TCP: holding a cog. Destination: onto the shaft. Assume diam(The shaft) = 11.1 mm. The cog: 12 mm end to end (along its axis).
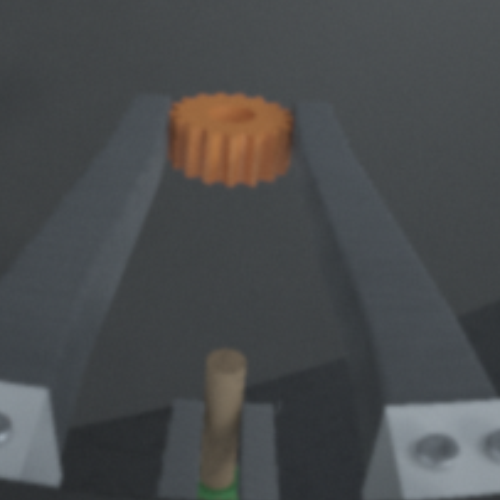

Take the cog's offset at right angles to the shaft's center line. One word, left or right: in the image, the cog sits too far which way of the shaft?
left
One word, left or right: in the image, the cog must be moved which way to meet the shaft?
right
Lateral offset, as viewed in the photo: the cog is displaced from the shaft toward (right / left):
Left
